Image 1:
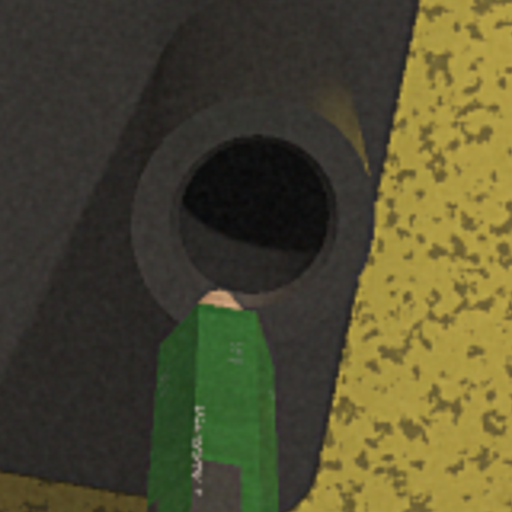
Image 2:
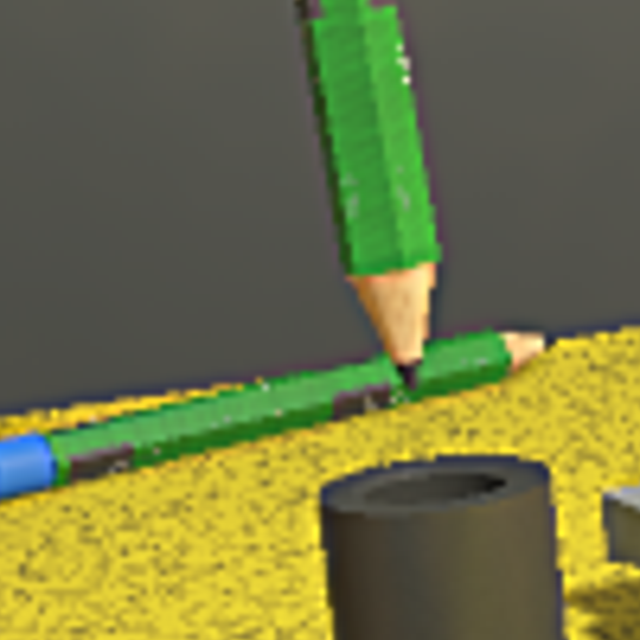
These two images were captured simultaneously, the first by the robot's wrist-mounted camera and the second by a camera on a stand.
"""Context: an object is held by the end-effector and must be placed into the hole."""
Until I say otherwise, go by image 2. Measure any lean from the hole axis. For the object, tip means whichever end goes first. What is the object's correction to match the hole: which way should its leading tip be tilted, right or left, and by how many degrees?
Left, 4 degrees
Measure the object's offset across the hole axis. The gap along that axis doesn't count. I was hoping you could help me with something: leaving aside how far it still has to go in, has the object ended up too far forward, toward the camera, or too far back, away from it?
back
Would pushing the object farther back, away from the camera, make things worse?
Yes
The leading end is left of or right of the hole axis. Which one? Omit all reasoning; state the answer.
left
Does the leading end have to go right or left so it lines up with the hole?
right
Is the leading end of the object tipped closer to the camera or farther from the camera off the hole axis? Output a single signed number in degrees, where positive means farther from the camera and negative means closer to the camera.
-2
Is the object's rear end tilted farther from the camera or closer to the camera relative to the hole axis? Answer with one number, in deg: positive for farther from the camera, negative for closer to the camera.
2
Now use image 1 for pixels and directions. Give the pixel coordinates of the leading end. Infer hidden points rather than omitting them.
(217, 291)
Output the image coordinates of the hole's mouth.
(254, 220)
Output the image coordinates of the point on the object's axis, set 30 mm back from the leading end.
(214, 468)
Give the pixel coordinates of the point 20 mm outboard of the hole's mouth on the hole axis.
(255, 300)
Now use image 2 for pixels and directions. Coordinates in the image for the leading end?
(412, 389)
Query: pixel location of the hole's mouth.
(433, 483)
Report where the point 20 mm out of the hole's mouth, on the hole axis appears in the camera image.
(412, 280)
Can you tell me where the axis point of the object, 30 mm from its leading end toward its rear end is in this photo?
(359, 85)
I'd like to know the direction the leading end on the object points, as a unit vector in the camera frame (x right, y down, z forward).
[0.16, 0.96, 0.21]
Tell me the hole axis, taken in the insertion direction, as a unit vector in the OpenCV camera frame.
[0.10, 0.97, 0.24]
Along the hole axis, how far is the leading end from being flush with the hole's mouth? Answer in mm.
8.5 mm
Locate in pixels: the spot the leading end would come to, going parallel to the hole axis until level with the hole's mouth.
(421, 473)
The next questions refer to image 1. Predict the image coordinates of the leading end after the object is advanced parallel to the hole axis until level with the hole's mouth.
(218, 257)
